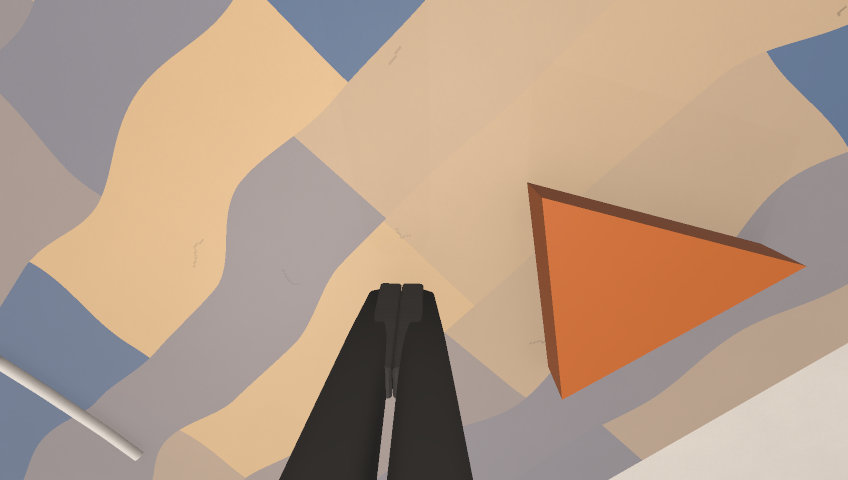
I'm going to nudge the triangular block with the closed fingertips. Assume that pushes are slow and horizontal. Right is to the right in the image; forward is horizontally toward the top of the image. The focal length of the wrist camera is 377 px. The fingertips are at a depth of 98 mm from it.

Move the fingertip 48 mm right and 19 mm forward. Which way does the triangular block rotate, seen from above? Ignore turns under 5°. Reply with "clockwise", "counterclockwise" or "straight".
clockwise
